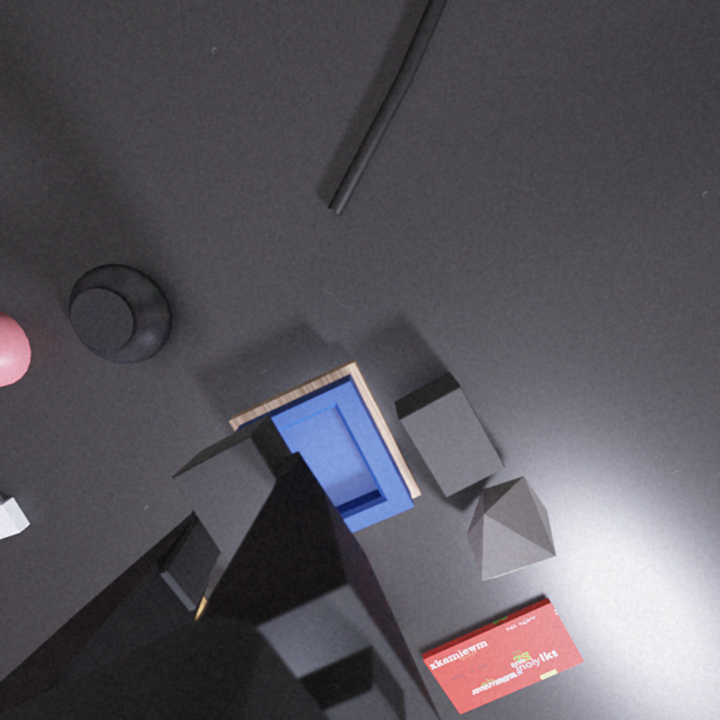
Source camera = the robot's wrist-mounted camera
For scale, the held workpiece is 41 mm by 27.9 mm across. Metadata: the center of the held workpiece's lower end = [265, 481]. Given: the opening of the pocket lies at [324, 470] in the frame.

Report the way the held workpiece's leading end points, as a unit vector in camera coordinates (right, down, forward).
[0.04, -0.16, 0.99]
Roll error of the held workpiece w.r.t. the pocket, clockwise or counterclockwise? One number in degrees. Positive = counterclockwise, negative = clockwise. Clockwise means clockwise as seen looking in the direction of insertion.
3
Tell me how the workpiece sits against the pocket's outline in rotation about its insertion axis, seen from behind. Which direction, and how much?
Counterclockwise, 3 degrees
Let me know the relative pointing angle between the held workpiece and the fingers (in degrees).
5°
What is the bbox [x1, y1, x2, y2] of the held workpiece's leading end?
[203, 415, 326, 543]
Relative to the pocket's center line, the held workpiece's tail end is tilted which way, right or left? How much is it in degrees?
left, 4°
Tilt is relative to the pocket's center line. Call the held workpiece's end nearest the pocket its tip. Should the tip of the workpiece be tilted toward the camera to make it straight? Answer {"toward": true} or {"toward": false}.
{"toward": true}
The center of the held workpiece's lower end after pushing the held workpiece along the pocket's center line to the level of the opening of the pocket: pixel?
[279, 447]
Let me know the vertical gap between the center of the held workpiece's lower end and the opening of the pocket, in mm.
26.1 mm
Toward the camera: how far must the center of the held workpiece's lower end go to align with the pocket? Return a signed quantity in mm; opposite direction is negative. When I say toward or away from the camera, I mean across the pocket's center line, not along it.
-4.7
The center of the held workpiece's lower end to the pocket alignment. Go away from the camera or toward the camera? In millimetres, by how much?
away, 4.7 mm
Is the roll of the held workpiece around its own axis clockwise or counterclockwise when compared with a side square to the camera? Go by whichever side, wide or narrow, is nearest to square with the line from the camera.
clockwise
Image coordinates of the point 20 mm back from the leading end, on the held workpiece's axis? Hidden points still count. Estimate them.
[247, 511]
